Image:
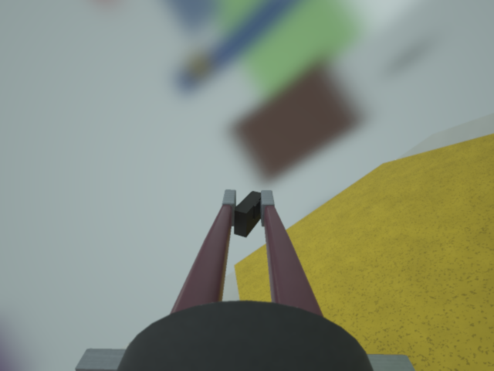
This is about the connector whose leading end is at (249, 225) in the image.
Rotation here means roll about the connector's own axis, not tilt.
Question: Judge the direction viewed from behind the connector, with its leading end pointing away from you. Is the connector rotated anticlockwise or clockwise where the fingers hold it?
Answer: clockwise
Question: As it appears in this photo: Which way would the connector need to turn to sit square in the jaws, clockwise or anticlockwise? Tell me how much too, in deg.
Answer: 24 degrees anticlockwise
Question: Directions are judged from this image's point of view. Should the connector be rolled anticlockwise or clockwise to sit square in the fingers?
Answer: anticlockwise
